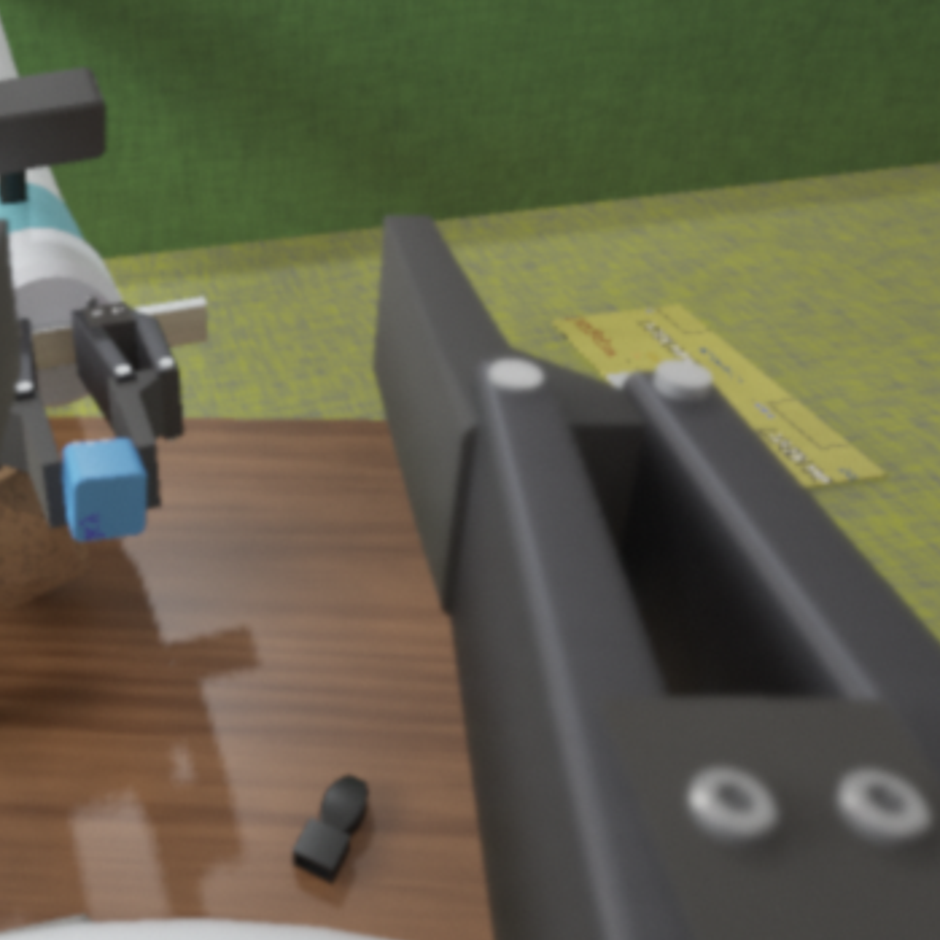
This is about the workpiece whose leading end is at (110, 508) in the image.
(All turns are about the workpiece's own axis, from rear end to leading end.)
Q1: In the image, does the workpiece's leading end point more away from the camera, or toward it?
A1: toward
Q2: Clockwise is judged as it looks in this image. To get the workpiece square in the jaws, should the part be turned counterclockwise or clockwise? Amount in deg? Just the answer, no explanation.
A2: counterclockwise, 5.6°
